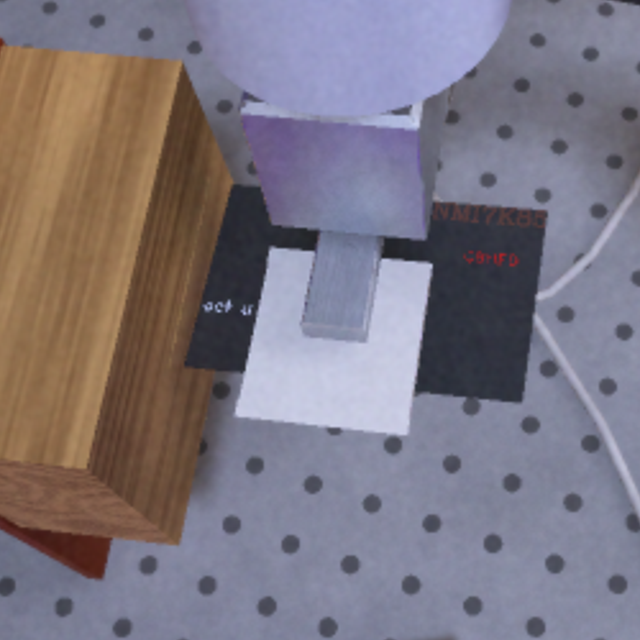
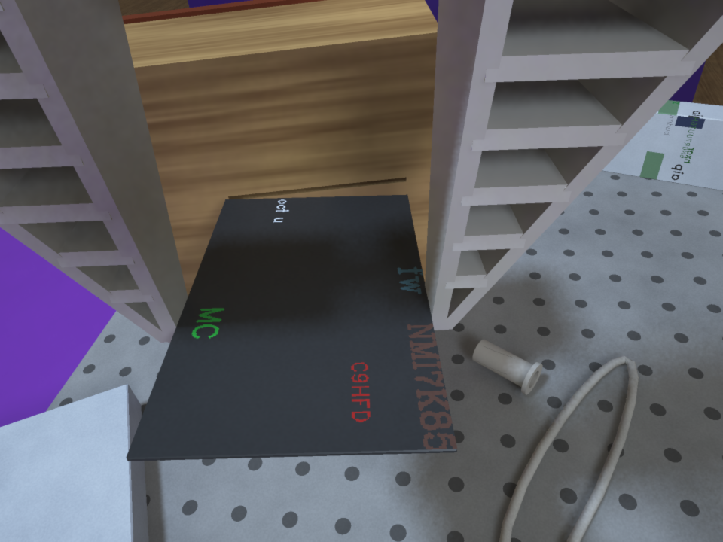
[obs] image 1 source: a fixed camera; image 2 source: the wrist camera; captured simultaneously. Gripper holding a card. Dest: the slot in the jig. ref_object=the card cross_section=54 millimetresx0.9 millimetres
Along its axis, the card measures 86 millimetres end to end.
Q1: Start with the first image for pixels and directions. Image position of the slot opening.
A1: x=189, y=270

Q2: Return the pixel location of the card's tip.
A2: x=208, y=272

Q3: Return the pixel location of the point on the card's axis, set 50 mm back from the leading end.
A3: x=395, y=290

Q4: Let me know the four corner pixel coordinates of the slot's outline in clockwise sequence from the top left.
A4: x=208, y=179, x=209, y=182, x=169, y=366, x=168, y=364

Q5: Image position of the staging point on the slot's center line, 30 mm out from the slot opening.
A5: x=301, y=281

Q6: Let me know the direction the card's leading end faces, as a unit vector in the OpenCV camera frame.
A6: [-0.98, -0.09, 0.16]

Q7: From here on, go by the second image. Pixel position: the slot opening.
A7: x=317, y=189

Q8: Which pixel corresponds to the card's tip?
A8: x=316, y=198

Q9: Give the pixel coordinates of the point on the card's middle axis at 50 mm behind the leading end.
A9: x=305, y=309

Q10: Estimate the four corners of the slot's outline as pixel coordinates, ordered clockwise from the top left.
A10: x=230, y=196, x=403, y=177, x=403, y=181, x=231, y=200

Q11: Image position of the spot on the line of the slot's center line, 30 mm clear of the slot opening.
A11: x=315, y=250

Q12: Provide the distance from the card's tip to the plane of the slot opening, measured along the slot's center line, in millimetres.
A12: 5.2 mm

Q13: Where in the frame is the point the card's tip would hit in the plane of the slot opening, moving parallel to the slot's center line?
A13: x=316, y=188

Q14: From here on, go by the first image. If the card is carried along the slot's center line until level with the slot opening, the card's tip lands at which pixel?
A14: x=189, y=270

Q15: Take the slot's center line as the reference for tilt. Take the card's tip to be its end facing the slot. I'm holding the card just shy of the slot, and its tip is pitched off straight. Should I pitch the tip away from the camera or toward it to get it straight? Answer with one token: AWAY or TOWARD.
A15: TOWARD

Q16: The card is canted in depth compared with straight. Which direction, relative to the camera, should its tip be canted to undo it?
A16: Toward the camera

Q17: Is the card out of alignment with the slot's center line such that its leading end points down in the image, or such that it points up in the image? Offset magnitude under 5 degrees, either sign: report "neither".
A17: neither

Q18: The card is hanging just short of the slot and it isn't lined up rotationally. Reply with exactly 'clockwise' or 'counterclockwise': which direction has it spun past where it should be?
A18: clockwise

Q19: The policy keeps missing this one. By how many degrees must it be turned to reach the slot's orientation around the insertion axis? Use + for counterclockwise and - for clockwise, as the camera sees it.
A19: 5°
